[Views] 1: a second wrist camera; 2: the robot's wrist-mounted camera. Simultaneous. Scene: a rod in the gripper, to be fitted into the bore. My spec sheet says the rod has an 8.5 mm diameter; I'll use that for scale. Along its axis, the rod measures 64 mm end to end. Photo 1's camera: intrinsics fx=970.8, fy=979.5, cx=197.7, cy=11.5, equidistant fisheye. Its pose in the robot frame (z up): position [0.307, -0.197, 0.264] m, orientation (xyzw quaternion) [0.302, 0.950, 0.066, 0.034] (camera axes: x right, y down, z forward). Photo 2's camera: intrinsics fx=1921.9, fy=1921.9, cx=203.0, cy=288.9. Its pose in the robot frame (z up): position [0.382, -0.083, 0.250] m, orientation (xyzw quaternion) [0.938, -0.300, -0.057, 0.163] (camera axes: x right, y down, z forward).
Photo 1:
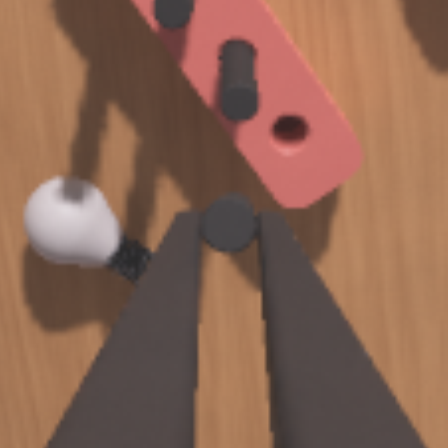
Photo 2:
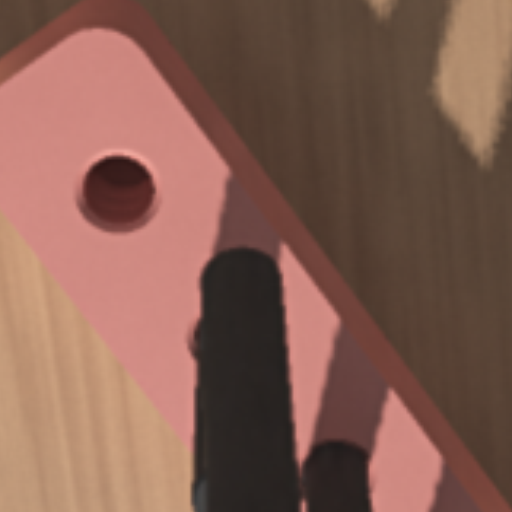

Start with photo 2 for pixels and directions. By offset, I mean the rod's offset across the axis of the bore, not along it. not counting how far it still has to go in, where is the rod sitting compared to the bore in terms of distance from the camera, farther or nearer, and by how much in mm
nearer, 6 mm
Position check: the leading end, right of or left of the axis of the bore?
right
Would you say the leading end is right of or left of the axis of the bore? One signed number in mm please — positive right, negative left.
+14
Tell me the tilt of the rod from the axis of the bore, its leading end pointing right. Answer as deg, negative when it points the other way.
-2.9
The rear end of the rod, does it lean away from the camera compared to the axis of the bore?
yes
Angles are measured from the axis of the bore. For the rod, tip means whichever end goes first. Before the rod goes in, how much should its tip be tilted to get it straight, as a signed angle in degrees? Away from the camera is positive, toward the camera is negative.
+18.0°
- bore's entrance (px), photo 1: [289, 133]
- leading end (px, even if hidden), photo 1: [234, 211]
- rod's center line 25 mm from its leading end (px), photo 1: [232, 216]
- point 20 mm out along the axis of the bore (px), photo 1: [295, 156]
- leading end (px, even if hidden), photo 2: [240, 277]
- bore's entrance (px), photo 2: [118, 191]
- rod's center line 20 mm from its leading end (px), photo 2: [248, 409]
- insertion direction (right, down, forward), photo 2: [0.01, -0.34, 0.94]
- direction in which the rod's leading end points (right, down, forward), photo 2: [-0.02, -0.62, 0.79]
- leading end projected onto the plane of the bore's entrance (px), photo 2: [237, 154]
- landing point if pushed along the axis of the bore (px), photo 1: [232, 151]
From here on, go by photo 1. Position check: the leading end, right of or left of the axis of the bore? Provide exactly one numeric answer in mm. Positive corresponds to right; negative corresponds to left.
-15
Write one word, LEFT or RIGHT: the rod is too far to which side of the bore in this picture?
LEFT
